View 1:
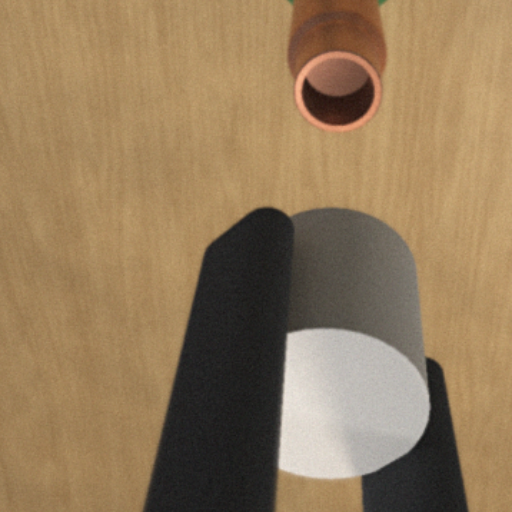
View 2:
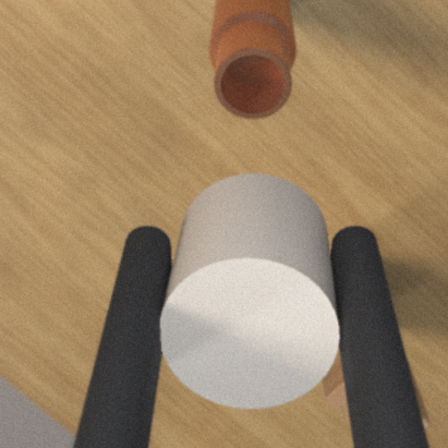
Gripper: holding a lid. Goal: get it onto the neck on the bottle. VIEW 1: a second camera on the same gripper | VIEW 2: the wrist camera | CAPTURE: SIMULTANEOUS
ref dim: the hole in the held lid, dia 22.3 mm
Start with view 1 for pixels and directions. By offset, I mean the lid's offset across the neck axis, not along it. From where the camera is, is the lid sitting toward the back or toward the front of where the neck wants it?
back

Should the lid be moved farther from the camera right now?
No

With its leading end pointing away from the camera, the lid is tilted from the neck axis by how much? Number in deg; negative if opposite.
-4

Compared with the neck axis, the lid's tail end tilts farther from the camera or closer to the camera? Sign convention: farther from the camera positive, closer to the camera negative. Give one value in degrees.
4
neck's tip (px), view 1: x=338, y=92
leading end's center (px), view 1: x=332, y=276
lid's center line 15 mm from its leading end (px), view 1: x=330, y=343
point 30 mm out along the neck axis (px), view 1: x=339, y=148
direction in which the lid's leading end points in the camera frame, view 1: [0.03, -0.47, 0.88]
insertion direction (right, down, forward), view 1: [0.00, -0.40, 0.91]
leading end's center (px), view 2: x=254, y=239
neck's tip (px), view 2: x=252, y=84
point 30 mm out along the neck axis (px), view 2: x=253, y=136
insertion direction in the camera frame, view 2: [0.00, -0.40, 0.92]
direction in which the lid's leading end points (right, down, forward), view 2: [0.03, -0.34, 0.94]
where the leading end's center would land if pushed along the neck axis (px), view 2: x=253, y=77
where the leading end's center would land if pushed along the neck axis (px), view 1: x=331, y=97
